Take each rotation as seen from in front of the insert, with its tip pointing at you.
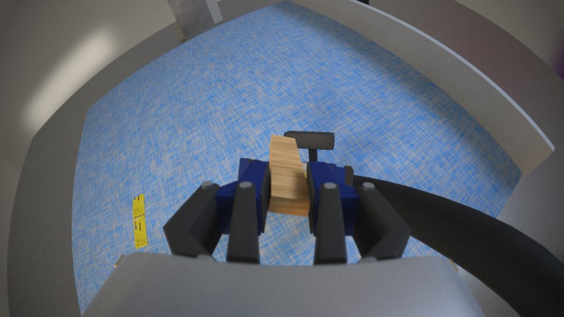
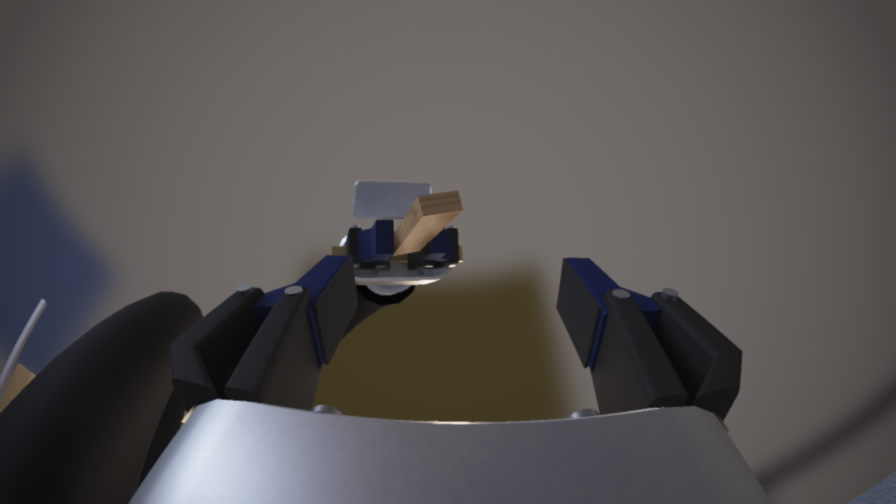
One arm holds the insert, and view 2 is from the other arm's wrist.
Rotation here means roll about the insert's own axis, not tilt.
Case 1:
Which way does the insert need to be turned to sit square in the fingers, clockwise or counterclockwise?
clockwise
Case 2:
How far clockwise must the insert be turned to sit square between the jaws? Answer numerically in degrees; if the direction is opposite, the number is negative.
11
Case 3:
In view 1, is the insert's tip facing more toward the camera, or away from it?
away
